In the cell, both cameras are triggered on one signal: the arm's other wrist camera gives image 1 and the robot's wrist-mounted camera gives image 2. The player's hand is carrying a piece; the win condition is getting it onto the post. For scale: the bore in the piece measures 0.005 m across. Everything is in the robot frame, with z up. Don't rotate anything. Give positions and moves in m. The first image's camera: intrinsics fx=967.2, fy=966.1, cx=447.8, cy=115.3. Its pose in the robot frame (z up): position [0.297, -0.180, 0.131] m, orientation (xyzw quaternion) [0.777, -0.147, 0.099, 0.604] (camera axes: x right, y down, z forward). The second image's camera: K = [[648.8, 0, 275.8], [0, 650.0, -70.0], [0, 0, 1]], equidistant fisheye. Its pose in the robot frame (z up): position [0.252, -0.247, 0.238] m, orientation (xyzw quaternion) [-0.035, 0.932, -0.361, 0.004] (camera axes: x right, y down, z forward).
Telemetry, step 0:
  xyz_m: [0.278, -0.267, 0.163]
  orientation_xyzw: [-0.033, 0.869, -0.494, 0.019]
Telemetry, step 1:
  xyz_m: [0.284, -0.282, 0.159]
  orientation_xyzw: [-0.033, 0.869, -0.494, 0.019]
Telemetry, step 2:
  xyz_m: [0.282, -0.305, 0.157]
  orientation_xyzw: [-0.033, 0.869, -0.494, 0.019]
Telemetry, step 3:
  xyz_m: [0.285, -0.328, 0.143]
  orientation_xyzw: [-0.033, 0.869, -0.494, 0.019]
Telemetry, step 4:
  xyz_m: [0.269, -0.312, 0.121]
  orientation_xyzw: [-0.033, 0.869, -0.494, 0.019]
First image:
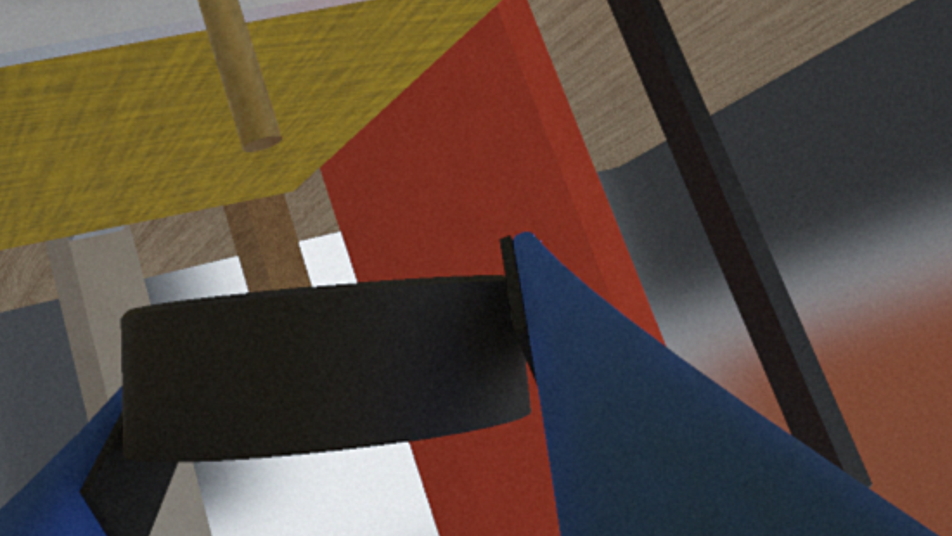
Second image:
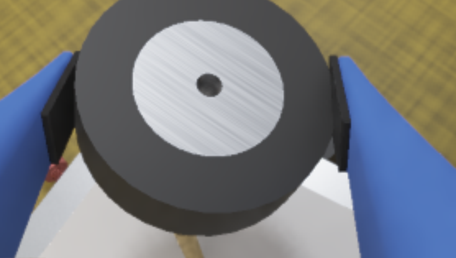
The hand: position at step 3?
[0.285, -0.328, 0.143]

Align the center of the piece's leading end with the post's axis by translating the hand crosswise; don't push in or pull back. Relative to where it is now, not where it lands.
[0.002, 0.018, 0.000]
